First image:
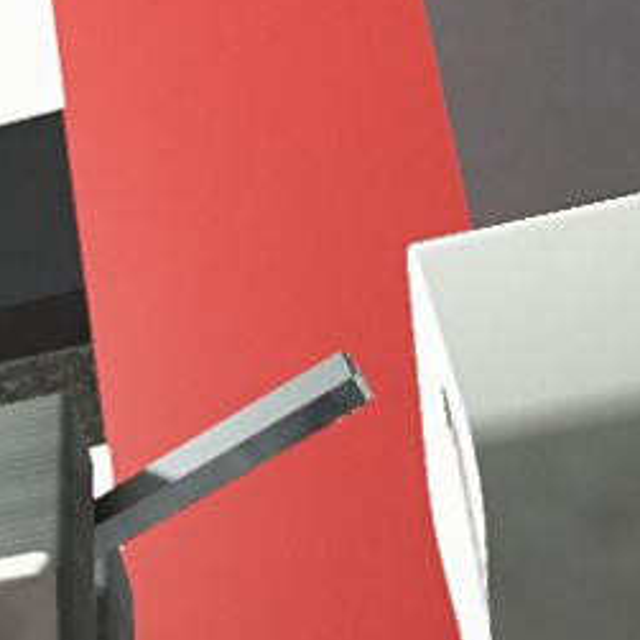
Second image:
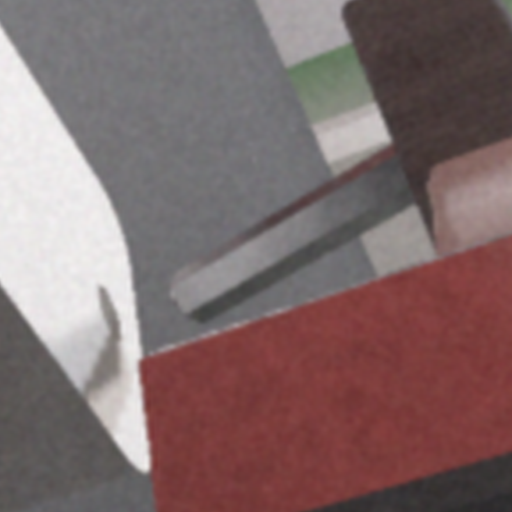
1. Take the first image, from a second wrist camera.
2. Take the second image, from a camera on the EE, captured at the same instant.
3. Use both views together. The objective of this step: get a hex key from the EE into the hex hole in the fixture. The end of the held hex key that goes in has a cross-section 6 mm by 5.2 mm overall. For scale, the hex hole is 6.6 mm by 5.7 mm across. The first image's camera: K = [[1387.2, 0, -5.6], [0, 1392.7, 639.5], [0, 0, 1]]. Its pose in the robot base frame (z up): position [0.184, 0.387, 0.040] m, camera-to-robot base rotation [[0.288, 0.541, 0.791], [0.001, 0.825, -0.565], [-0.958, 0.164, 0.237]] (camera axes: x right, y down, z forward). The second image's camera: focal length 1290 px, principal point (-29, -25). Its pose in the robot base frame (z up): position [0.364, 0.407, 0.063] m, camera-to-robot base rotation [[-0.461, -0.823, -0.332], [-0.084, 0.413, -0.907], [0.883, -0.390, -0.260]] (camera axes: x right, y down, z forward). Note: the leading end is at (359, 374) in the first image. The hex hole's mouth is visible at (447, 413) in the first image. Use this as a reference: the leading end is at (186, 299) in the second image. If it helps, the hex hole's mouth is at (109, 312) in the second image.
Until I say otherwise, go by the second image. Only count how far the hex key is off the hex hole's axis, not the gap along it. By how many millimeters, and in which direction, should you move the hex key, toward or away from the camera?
4.9 mm toward the camera

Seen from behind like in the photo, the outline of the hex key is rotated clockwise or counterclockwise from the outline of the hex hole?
clockwise

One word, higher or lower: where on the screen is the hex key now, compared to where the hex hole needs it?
lower

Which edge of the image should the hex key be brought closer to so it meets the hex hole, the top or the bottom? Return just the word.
top

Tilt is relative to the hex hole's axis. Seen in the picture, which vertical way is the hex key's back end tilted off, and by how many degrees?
Up, 9°

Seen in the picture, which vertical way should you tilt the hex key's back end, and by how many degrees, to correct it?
Down, 9°

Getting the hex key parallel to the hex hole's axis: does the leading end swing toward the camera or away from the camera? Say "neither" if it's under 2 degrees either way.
toward

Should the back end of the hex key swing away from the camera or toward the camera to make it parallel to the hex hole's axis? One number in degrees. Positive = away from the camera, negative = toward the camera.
19
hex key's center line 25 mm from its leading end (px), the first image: (128, 510)
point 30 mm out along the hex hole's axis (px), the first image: (123, 477)
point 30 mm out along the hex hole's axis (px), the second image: (390, 213)
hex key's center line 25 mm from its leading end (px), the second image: (381, 186)
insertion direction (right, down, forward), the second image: [-0.88, 0.39, 0.26]
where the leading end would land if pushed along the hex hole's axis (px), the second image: (125, 321)
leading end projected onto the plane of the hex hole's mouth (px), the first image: (439, 358)

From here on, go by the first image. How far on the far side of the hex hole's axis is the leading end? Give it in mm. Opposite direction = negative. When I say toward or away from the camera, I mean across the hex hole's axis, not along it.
-0.9

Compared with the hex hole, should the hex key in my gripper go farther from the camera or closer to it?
It should go farther from the camera.

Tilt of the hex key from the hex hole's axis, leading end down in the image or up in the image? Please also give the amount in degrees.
up, 19 degrees

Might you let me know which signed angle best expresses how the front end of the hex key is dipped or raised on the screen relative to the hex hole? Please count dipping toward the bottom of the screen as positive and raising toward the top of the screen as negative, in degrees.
-19°
